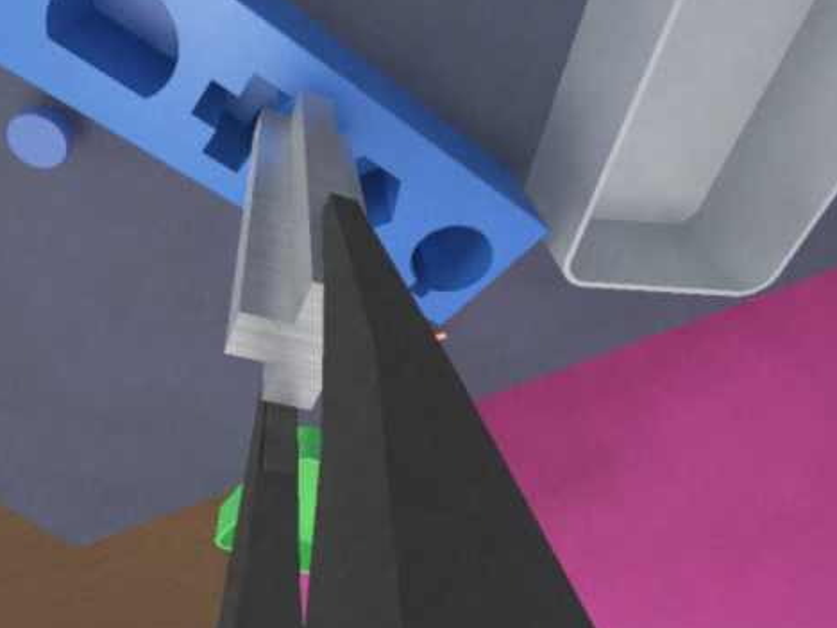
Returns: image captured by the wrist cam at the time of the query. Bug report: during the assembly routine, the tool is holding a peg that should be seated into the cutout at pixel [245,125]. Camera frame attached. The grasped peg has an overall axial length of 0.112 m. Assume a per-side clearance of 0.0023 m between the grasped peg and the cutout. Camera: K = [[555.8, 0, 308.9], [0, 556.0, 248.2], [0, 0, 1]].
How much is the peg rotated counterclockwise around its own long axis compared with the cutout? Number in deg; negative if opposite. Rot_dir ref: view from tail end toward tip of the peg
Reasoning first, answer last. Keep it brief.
Across its tip, its midline runs from (258,121) to (343,148)
Matched to the cutout, that would run from (263,110) to (336,158)
So it's rolled about 17° counterclockwise
Final answer: +17
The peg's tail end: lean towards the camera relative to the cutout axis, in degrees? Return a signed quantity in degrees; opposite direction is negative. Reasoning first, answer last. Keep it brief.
If it were straight, the peg would be seen about 23° from end-on
It's seen about 22° from end-on
Its tail end leans 23 - 22 = 1° towards the camera, so its tip points away from the camera
Final answer: +1
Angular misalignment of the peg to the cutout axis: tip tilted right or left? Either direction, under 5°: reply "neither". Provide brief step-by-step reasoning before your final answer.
Tip at (301,135)
50 mm back along its center line: (304,201)
If it were straight, that would be at (299,204)
The difference has a component of 4.6 px right
At about 3.41 px/mm, that's 4.6 / 3.41 = 1.3 mm
Its tail end leans asin(1.3 / 50) = 1° that way, so its tip points left
Final answer: neither
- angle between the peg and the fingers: 2°
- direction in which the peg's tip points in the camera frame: [-0.03, -0.56, 0.83]
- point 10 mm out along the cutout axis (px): (242,136)
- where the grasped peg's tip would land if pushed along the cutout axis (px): (301,131)
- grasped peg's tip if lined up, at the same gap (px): (244,129)
